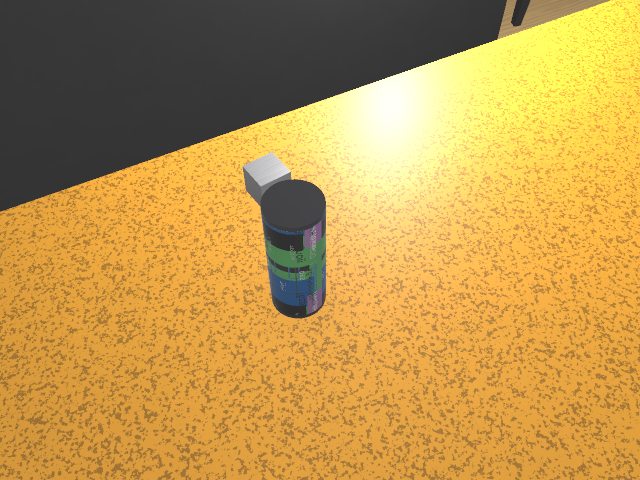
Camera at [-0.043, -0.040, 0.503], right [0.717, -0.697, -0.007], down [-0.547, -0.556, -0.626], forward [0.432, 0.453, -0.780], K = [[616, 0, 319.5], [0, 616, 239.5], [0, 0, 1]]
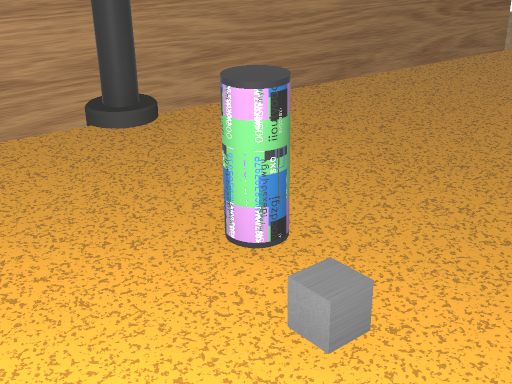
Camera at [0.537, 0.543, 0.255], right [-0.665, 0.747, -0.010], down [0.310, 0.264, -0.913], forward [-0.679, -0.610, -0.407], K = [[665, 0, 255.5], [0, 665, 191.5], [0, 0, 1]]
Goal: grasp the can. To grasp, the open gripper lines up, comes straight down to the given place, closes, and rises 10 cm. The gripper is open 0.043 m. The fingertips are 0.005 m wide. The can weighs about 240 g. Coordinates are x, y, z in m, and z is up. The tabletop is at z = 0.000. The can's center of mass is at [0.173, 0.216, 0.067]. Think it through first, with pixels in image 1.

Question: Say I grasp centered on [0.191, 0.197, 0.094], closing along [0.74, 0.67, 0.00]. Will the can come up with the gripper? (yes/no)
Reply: Open fingertips: [324, 255] and [327, 216]
Their height above the table: 0.094 m
Way in: clear.
The fingers overlap it by 0.040 m from their tips.
They meet a corner or a slope.
That's too steep for friction to hold.
Answer: no
